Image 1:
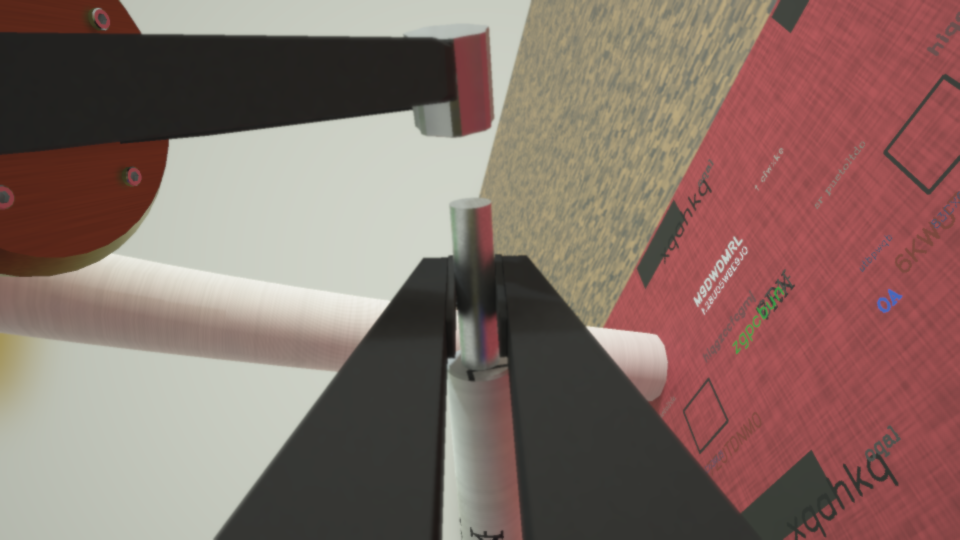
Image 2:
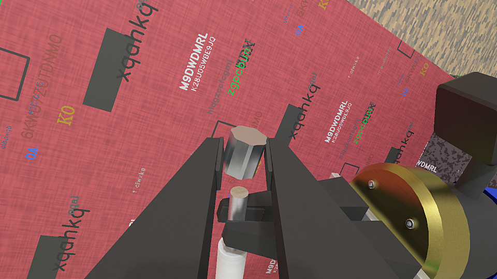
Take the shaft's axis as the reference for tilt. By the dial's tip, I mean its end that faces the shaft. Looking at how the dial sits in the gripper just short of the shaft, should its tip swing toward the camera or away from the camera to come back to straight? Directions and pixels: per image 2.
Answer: Its tip should swing 2° away from the camera.
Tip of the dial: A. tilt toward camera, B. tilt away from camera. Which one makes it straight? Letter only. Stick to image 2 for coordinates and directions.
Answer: B
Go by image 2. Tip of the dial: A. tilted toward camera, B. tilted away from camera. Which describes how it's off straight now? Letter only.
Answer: A
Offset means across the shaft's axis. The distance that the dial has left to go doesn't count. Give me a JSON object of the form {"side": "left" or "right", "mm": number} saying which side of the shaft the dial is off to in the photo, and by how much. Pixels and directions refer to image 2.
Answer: {"side": "left", "mm": 1.7}
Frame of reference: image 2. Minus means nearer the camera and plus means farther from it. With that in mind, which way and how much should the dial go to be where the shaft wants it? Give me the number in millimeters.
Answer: +2.5 mm
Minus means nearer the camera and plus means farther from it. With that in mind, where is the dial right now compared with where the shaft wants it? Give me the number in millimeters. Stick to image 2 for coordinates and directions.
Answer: -2.5 mm
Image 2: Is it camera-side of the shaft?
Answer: Yes.
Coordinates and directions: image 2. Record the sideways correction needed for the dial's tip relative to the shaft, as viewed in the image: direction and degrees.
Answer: Right, 10°
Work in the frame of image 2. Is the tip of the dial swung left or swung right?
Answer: It's swung left.
